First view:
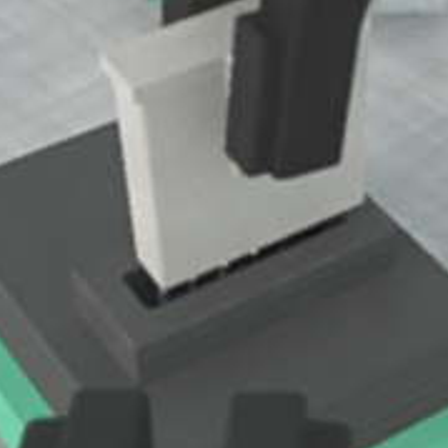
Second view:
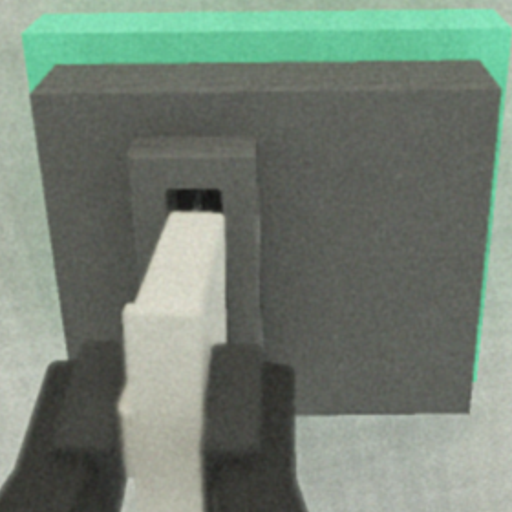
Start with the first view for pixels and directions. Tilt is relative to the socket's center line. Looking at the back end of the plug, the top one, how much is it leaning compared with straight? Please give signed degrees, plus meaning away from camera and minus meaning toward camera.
-2.3°
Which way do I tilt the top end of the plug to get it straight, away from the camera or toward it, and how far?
Away from the camera, 2.3 degrees
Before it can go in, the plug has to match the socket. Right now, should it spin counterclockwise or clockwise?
counterclockwise
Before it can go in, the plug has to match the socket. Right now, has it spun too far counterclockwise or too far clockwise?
clockwise
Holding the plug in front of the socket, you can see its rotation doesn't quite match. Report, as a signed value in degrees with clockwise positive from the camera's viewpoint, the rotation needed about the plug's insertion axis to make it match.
-1.7 degrees
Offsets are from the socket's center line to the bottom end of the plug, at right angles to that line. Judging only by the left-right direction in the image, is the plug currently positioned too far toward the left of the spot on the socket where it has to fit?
No
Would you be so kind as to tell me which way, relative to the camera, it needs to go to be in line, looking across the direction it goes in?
Toward the camera
